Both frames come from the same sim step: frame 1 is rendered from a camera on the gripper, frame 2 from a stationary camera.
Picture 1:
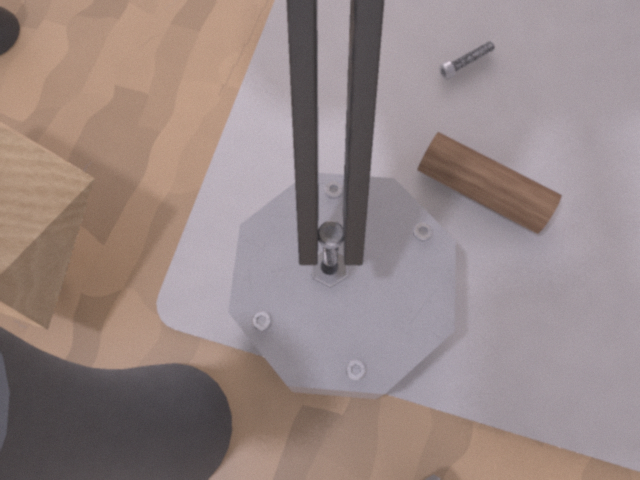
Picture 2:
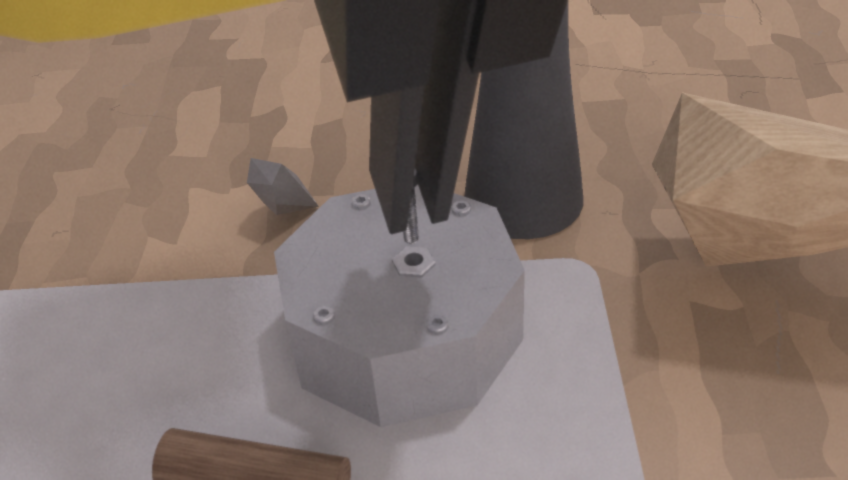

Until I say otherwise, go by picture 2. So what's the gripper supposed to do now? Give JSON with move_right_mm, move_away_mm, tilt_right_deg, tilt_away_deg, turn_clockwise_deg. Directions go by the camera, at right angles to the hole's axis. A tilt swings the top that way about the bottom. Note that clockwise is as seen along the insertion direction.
{"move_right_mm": 0.1, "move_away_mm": 0.0, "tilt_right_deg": 0, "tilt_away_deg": 0, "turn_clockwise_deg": 0}

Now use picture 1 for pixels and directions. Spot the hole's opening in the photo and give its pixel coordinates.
(329, 266)

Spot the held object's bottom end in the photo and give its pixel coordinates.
(330, 259)

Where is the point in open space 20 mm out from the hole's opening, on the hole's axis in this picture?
(330, 244)

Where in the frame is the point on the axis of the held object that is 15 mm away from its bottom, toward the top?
(330, 241)

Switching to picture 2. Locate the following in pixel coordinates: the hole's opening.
(413, 259)

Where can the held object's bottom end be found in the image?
(411, 239)

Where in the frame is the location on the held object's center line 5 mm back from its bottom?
(410, 225)

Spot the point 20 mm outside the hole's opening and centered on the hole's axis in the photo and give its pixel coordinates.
(408, 201)

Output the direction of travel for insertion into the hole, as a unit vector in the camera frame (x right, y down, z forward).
[0.06, 0.73, 0.68]

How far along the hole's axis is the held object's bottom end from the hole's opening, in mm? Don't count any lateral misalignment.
7.1 mm

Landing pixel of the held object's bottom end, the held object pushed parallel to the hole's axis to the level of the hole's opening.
(413, 259)

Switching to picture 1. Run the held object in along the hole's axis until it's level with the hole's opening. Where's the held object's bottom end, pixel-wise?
(330, 266)
